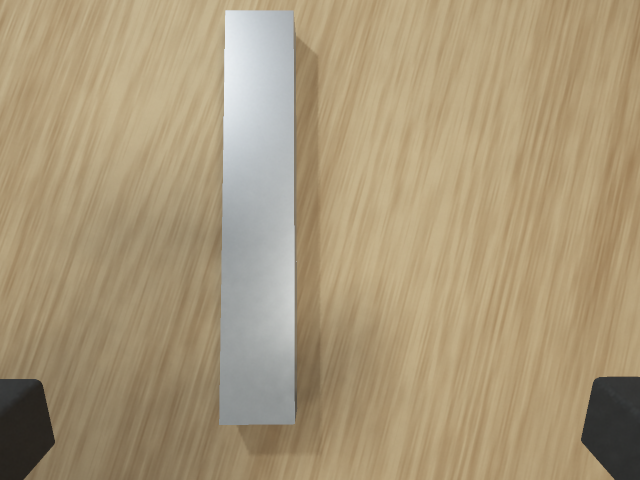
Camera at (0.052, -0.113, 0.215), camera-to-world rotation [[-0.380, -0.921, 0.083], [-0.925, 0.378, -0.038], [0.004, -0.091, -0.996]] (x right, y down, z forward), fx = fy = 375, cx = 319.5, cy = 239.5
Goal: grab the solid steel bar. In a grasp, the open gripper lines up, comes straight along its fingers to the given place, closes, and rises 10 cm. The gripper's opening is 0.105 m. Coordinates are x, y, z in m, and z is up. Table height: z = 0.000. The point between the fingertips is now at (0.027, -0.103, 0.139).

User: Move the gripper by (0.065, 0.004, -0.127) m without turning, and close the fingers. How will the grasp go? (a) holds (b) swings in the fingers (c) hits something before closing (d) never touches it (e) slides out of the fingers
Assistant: a

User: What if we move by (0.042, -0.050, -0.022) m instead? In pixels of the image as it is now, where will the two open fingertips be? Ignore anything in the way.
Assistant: (237, 159) and (625, 159)

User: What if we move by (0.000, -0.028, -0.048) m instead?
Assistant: (236, 324) and (557, 323)

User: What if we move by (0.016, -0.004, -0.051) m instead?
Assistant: (155, 306) and (468, 305)

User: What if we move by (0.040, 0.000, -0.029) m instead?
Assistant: (78, 239) and (451, 238)

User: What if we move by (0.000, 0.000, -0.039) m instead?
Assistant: (143, 364) and (493, 363)
